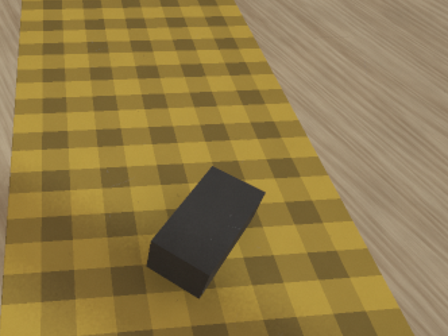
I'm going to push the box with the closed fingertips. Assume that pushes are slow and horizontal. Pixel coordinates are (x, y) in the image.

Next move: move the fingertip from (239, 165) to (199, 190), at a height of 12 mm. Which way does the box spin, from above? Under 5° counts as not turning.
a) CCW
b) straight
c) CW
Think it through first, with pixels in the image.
In the image, it goes mostly left.
The center of mass is at (205, 229).
The push's line passes above the center of mass.
Pushing left, above the center of mass, turns it counterclockwise.
Answer: a
